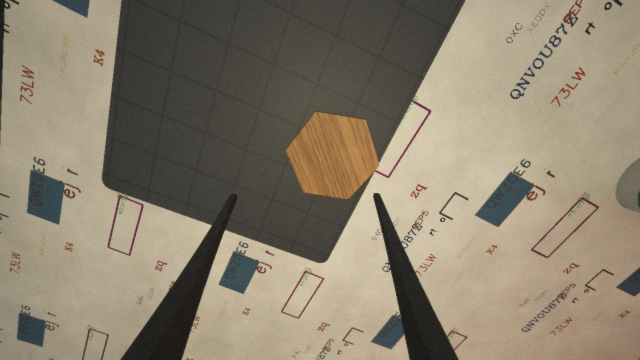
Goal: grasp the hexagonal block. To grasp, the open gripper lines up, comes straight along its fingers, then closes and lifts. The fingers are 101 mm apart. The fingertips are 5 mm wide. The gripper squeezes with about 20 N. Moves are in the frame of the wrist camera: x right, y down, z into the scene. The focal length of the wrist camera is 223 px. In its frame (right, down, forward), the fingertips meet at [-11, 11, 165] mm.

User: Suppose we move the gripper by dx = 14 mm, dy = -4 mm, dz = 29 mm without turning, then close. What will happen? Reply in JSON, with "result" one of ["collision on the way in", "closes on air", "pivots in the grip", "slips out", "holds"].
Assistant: {"result": "slips out"}
